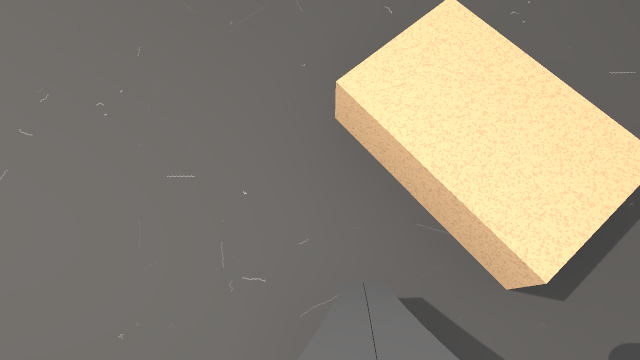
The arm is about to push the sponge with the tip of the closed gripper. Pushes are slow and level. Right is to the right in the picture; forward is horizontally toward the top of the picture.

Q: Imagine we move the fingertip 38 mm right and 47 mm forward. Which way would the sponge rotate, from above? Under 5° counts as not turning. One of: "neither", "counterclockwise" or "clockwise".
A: neither

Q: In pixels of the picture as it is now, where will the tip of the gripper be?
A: (465, 148)

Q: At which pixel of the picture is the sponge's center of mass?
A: (477, 135)
